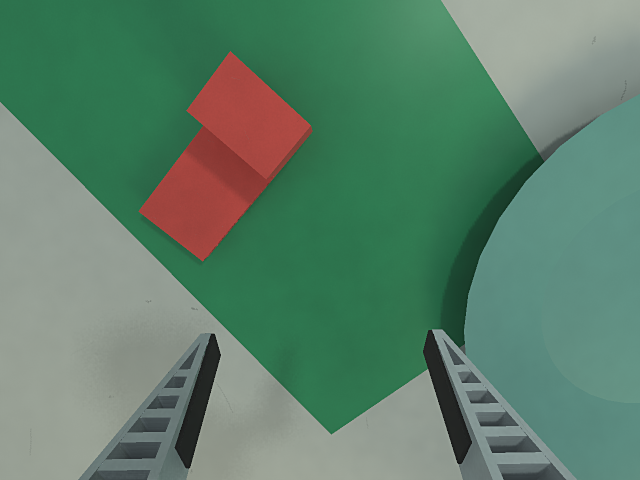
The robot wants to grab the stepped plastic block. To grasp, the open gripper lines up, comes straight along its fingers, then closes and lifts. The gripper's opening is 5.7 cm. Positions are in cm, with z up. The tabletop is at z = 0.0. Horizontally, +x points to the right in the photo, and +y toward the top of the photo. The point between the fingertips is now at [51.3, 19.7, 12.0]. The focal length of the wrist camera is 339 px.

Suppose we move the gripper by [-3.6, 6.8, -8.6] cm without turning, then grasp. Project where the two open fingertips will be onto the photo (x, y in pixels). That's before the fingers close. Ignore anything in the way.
[183, 115] and [304, 113]

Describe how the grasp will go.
A finger hits the stepped plastic block on the way in.
